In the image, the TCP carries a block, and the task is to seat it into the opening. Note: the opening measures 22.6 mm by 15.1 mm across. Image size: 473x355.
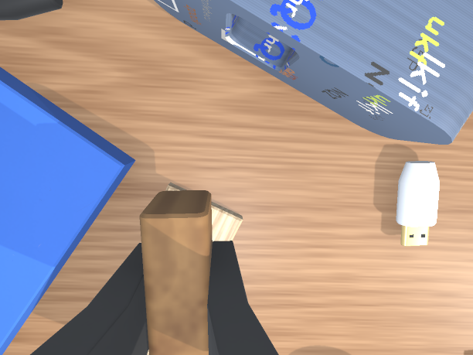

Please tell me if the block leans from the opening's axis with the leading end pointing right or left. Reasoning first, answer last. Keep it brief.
Leading end at [179, 200]
30 mm back along its center line: [184, 314]
If it were straight, that would be at [124, 303]
The difference has a component of 58.3 px right
At about 3.94 px/mm, that's 58.3 / 3.94 = 14.8 mm
Its rear end leans asin(14.8 / 30) = 30° that way, so its leading end points left
Answer: Left
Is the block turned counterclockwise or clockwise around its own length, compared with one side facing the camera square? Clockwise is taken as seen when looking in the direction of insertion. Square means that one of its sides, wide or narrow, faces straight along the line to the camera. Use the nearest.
Counterclockwise
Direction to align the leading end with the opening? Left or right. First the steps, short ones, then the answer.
Leading end at [179, 200], opening at [258, 46]
Gap along the axis ≈ 39.5 mm
Pushed straight in, it lands at [261, 47]
Its miss has a component of 3.1 px right
Scale that way ≈ 4.54 px/mm
Offset = 3.1 / 4.54 = 0.7 mm
Answer: Left
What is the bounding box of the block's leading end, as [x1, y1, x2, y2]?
[140, 189, 208, 214]
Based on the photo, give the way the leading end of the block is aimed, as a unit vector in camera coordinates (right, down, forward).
[-0.01, -0.98, -0.19]
